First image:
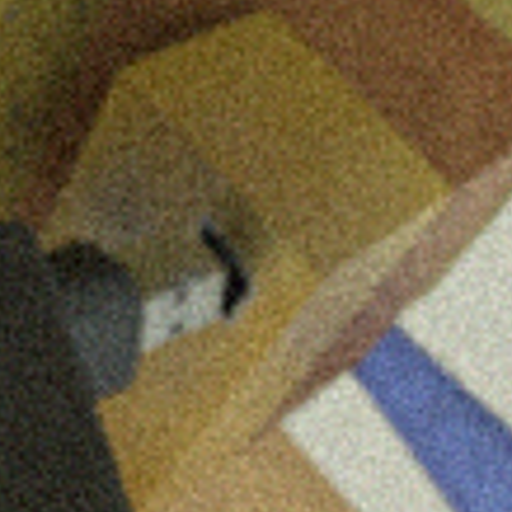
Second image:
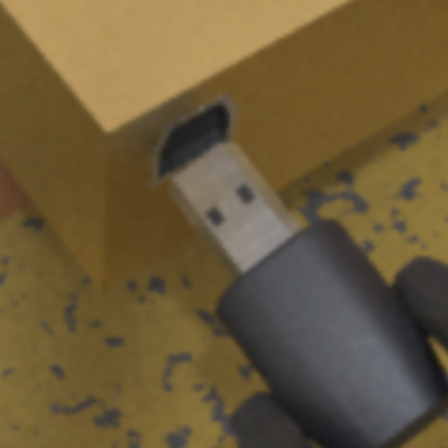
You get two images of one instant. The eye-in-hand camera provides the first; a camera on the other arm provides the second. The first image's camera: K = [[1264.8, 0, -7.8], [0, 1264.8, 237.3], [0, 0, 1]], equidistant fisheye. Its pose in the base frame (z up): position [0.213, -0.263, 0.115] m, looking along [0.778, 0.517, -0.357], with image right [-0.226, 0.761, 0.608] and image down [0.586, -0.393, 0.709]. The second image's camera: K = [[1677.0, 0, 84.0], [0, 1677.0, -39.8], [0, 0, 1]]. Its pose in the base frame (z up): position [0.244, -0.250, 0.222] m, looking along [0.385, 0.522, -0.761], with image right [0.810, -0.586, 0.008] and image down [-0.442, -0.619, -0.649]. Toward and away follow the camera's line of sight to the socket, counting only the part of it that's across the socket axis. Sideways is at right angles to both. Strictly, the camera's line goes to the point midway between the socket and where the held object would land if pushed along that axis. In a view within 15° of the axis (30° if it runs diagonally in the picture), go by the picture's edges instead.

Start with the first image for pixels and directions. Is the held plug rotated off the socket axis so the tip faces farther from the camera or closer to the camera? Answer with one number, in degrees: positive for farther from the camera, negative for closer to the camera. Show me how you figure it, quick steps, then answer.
Tip at (197, 276)
10 mm back along its center line: (120, 307)
If it were straight, that would be at (128, 317)
The difference has a component of 2.4 px farther from the camera
At about 6.35 px/mm, that's 2.4 / 6.35 = 0.4 mm
Its back end leans asin(0.4 / 10) = 2° that way, so its tip points closer to the camera
Answer: -2
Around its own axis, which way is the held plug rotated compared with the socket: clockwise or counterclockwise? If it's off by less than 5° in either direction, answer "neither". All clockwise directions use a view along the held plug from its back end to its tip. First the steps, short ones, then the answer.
Across its tip, its midline runs from (192, 309) to (202, 242)
Matched to the socket, that would run from (182, 299) to (213, 252)
So it's rolled about 23° counterclockwise
Answer: Counterclockwise
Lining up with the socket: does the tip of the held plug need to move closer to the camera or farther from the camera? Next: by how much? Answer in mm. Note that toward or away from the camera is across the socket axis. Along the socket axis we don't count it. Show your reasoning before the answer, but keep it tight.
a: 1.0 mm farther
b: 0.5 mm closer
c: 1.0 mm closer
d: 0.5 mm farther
The first image: tip at (197, 276), socket at (215, 275)
The second image: tip at (202, 168), socket at (194, 137)
Let g be the gap along the axis, d the offset away from the first image's camera, and s the offset downward in the first image
s ≈ -0.8 mm
In the first image it looks 1.6 mm out along the axis: 0.75 g + 0.66 d = 1.6
In the second image it looks -1.3 mm across the axis (right is positive): 0.74 d + 0.67 s = -1.3
Solving: g = 3.0 mm, d = -1.0 mm
Answer: a
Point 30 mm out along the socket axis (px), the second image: (394, 373)
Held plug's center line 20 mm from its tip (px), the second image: (328, 335)
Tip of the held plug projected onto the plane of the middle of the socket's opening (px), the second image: (183, 146)
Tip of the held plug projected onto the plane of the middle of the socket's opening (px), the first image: (217, 264)
